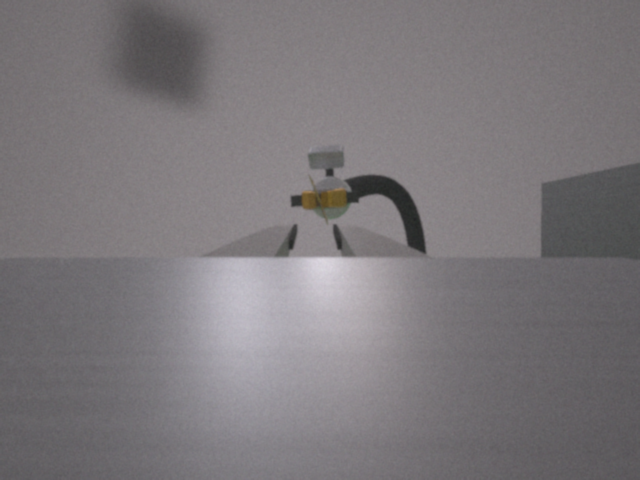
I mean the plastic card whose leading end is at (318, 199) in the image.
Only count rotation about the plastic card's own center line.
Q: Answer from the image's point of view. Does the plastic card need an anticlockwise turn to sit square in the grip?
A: no
